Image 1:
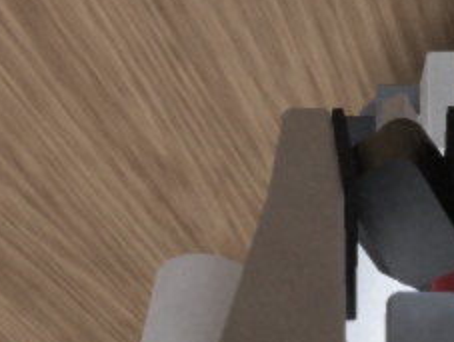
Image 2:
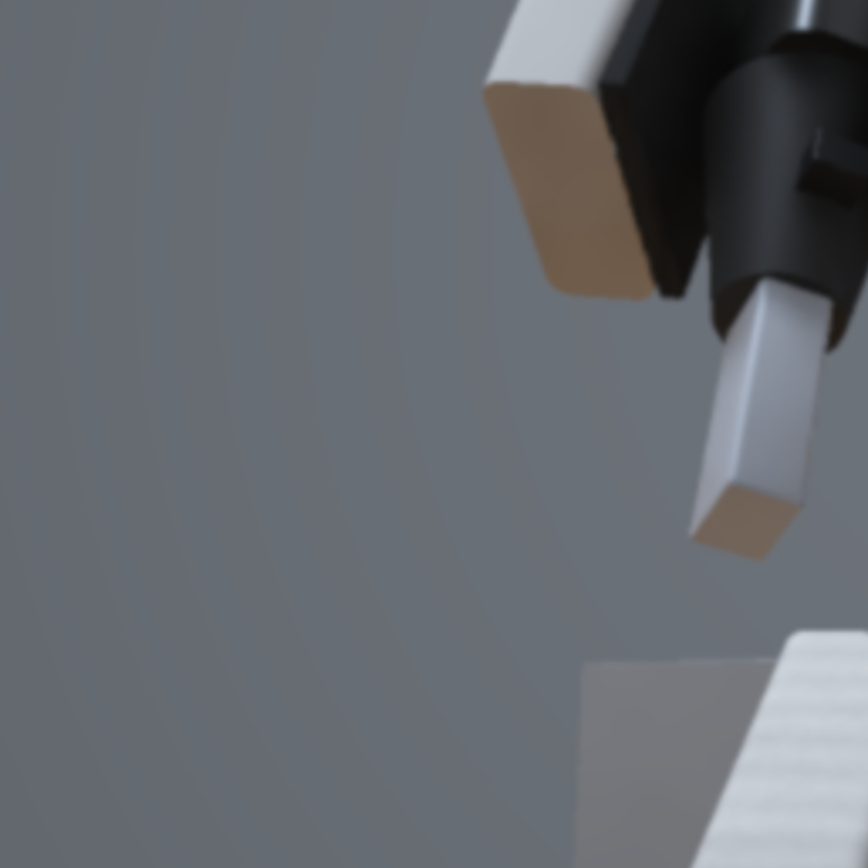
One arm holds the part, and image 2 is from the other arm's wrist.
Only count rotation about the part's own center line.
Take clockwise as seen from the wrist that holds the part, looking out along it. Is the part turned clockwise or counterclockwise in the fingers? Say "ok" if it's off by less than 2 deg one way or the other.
Counterclockwise
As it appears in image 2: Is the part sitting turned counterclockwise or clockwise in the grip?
Clockwise
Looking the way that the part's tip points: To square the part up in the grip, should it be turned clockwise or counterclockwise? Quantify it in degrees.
Clockwise, 30 deg
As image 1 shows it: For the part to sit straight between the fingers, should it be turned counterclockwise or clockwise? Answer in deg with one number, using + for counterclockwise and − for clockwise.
-30
